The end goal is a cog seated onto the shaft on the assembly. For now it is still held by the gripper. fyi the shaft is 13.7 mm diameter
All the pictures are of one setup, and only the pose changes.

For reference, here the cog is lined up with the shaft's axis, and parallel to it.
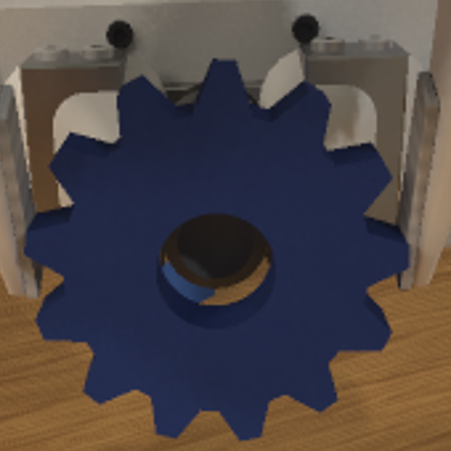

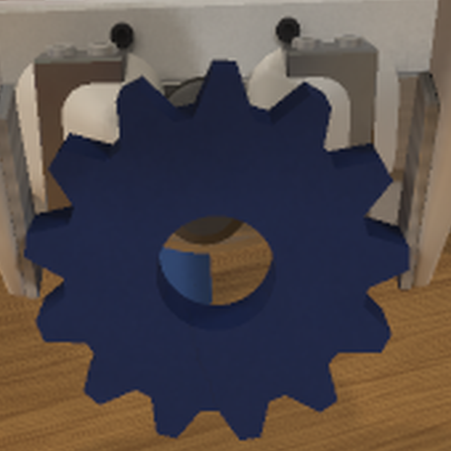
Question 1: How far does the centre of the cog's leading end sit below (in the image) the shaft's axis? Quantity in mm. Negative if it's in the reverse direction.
-0.4
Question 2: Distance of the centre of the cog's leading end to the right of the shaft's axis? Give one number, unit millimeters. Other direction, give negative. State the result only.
+1.5
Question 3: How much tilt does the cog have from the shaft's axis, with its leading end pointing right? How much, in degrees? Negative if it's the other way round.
-0.2
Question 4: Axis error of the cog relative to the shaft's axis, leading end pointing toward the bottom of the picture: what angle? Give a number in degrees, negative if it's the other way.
-2.8
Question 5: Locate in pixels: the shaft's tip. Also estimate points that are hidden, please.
(204, 203)
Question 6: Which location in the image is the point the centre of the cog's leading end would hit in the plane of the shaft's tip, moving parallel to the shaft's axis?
(214, 200)
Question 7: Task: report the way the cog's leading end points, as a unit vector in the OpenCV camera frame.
[0.02, -0.50, 0.86]

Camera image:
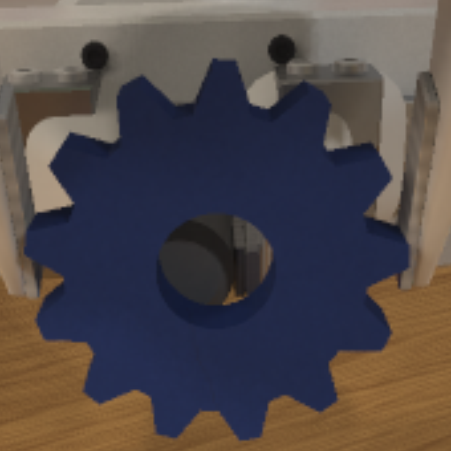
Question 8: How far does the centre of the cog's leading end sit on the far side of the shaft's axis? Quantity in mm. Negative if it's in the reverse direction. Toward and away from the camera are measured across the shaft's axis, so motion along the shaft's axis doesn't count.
-3.6
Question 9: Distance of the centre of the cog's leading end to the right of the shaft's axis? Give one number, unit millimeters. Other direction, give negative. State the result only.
+4.2
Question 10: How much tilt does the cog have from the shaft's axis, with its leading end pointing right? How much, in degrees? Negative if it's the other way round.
+0.1
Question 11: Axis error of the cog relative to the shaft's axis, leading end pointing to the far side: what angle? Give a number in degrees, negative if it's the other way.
+0.2
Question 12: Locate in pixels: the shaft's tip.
(180, 277)
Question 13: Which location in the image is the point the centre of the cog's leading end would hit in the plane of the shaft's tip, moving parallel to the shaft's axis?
(215, 251)
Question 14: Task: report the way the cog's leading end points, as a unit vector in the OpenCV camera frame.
[0.03, -0.48, 0.88]

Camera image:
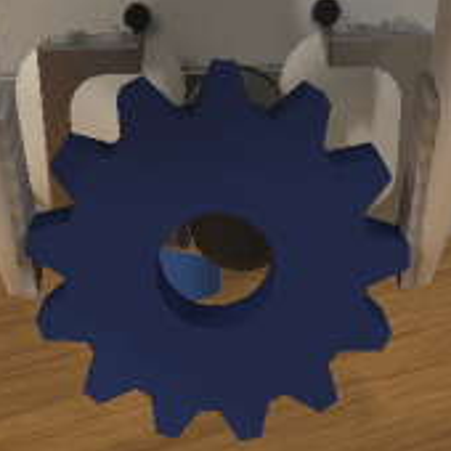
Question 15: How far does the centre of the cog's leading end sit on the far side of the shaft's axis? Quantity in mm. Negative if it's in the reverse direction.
+2.9
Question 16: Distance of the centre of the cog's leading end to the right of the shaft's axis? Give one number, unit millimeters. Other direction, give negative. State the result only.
-3.6
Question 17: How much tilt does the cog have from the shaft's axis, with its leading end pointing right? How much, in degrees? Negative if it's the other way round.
0.0
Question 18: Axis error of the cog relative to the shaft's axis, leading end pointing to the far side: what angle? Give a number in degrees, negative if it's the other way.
0.0
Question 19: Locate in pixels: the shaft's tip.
(243, 223)
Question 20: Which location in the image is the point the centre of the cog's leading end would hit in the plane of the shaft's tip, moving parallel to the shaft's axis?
(215, 248)
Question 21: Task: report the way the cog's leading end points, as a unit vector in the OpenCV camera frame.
[0.03, -0.48, 0.88]

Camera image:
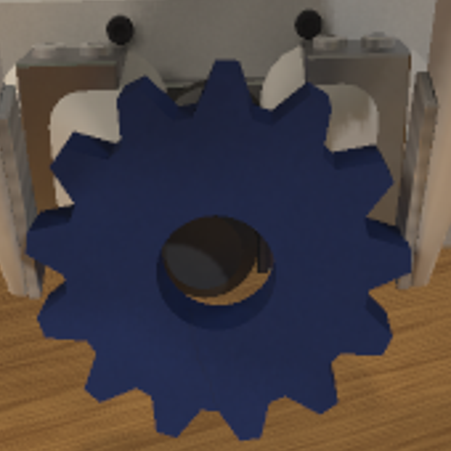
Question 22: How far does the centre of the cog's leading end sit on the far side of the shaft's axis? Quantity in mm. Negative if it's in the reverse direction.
-0.6
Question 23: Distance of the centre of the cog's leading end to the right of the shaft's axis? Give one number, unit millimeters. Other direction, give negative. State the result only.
+1.8
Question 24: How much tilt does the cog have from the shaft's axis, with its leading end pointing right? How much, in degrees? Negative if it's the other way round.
+1.1
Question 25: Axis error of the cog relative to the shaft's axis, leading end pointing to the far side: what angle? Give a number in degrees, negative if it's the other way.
-0.2
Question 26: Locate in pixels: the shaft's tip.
(203, 252)
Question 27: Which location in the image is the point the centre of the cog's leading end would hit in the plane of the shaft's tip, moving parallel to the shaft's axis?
(218, 248)
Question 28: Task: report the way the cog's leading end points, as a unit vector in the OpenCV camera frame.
[0.07, -0.50, 0.86]

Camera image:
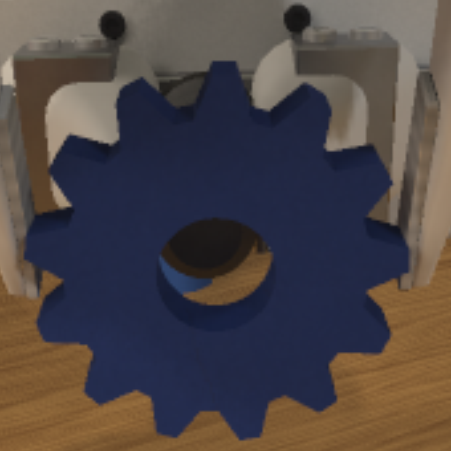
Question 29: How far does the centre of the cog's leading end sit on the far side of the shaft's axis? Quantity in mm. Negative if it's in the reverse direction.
+0.7
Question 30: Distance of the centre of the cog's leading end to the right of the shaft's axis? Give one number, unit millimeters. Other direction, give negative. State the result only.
+1.4
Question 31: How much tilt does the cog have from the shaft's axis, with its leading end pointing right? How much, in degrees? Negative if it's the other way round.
-0.1
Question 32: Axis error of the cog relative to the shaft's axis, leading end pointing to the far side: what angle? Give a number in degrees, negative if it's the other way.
-2.0
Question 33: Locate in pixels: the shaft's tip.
(204, 233)
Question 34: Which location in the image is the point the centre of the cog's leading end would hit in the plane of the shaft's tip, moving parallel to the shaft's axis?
(215, 238)
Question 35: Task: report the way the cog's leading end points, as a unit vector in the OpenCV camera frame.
[0.02, -0.52, 0.85]

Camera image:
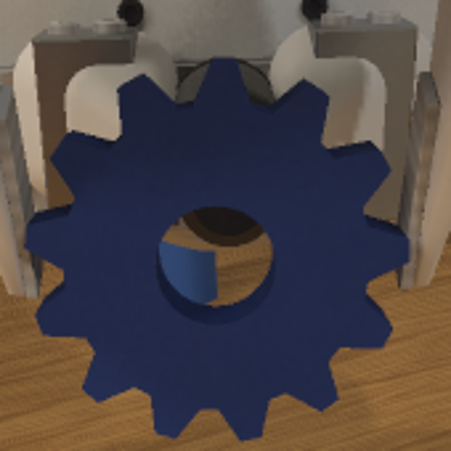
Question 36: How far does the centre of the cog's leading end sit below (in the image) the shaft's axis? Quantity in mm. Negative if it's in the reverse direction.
+4.7
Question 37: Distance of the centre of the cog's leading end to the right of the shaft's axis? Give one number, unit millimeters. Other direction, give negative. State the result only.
-1.7
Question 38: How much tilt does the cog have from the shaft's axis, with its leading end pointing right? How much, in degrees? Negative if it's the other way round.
+0.4
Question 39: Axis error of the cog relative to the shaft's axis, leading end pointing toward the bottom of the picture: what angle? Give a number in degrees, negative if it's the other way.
+3.5
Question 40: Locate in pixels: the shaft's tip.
(229, 199)
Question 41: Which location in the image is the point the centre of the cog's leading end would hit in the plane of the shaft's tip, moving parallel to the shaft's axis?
(215, 234)
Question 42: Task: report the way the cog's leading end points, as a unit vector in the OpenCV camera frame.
[0.03, -0.41, 0.91]
